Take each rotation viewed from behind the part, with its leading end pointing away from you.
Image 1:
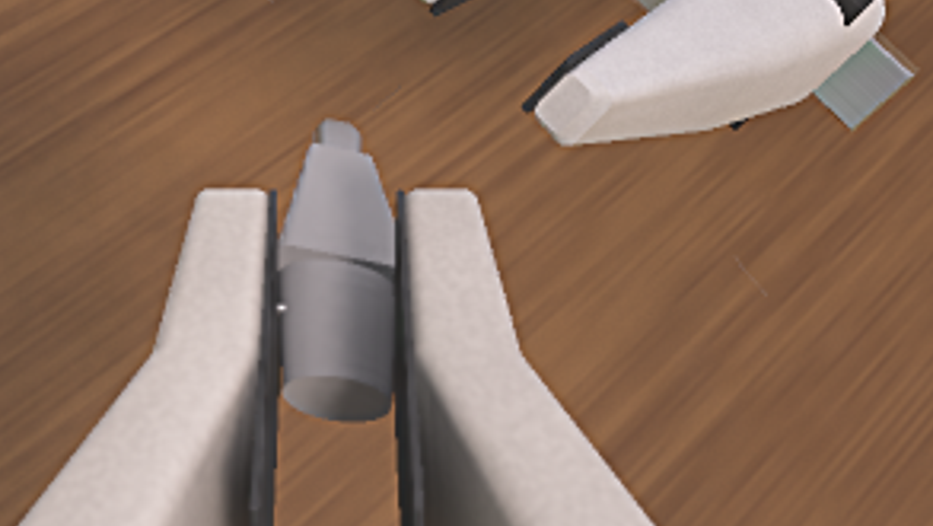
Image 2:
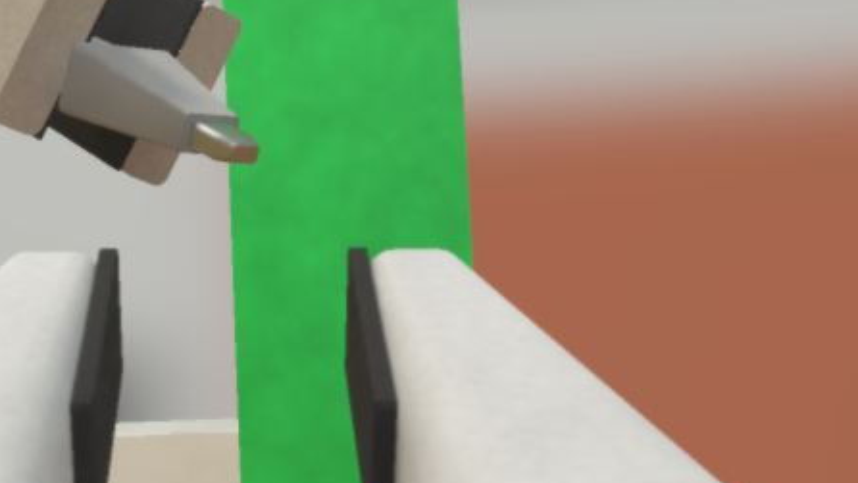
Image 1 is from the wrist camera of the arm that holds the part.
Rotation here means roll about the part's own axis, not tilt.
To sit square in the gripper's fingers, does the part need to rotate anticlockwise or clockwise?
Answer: Anticlockwise
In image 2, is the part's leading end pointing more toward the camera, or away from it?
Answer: Toward
